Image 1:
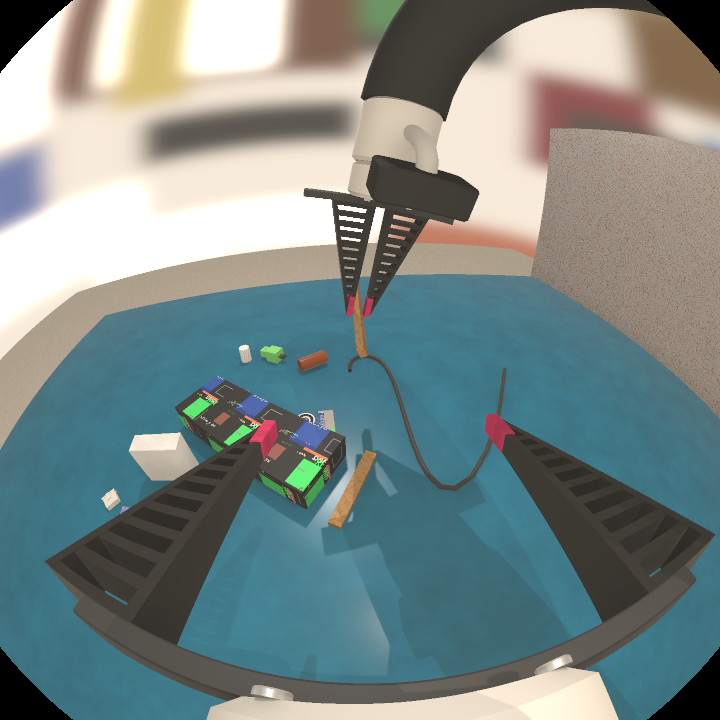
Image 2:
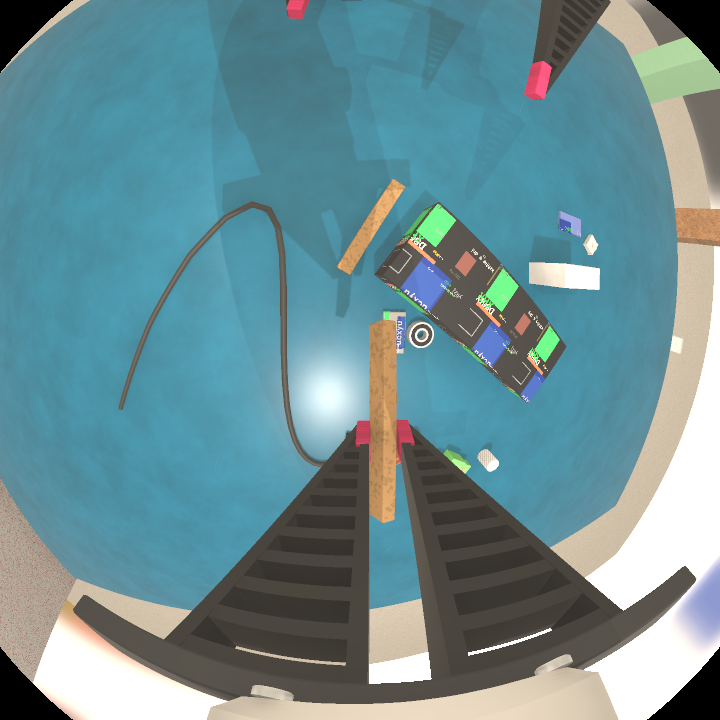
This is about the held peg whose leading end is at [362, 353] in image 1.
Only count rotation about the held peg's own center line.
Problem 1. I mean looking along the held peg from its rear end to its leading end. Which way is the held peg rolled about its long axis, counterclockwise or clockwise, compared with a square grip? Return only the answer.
Clockwise
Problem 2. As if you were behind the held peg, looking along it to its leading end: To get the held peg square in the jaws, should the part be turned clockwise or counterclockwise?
Counterclockwise
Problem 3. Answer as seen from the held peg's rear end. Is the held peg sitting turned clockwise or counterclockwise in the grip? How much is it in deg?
Clockwise, 31°
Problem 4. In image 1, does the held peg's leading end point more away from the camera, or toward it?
Toward
